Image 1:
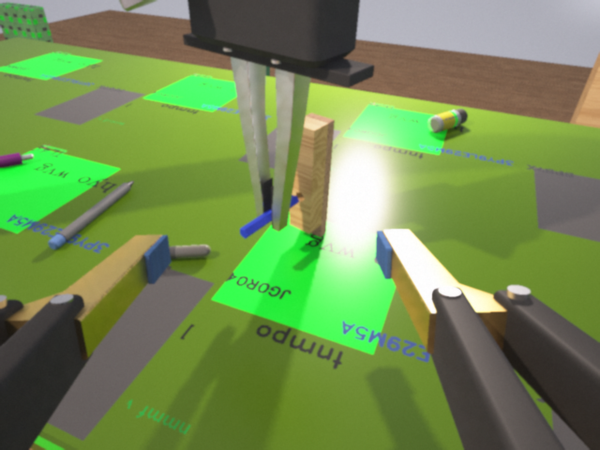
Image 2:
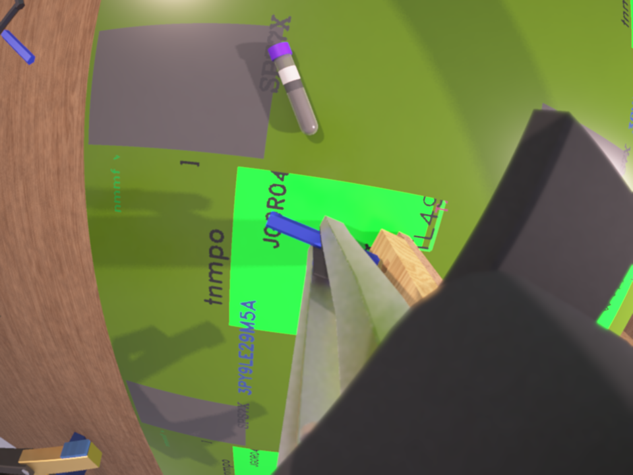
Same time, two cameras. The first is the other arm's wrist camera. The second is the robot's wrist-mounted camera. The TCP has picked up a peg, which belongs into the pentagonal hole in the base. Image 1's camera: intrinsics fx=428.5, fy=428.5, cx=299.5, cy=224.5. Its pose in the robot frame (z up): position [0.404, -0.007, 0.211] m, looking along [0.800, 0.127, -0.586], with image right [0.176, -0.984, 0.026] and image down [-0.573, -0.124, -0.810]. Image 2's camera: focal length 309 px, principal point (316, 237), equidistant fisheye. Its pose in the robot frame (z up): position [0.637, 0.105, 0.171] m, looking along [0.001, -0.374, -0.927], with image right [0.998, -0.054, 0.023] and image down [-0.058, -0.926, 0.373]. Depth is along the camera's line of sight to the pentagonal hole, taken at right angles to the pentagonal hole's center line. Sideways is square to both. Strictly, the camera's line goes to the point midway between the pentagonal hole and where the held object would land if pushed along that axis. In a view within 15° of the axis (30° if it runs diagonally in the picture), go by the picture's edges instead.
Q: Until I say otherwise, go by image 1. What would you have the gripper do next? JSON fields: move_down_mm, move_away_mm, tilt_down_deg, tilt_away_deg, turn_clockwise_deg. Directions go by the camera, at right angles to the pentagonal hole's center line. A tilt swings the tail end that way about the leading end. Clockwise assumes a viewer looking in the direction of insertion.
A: {"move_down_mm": 0.5, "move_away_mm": 0.5, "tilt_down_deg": 0, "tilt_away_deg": 0, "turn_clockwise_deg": 0}
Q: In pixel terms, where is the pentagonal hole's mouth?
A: (299, 196)
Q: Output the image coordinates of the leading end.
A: (295, 199)
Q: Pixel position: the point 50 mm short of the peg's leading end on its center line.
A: (248, 230)
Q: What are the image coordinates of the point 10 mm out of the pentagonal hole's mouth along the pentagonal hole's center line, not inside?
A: (291, 202)
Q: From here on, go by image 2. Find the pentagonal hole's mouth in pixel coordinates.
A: (385, 266)
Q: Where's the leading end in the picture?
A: (375, 263)
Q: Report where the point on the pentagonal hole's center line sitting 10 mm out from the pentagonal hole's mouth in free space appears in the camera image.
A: (367, 259)
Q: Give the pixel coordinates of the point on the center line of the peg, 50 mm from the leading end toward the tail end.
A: (277, 222)
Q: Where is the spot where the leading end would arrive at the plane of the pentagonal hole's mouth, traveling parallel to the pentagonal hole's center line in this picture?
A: (385, 267)
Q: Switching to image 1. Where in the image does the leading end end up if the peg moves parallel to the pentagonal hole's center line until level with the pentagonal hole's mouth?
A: (299, 196)
